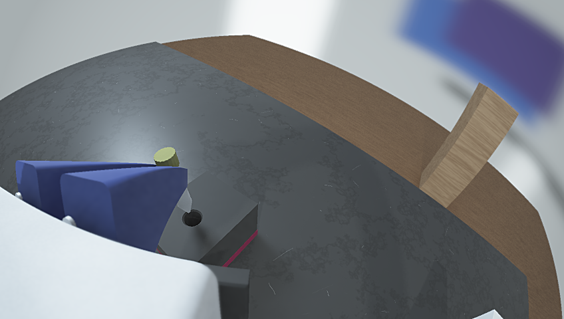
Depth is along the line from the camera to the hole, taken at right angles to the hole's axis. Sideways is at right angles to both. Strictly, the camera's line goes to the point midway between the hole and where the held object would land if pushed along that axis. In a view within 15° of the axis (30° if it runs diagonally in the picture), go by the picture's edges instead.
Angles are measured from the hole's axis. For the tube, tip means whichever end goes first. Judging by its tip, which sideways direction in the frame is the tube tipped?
Right
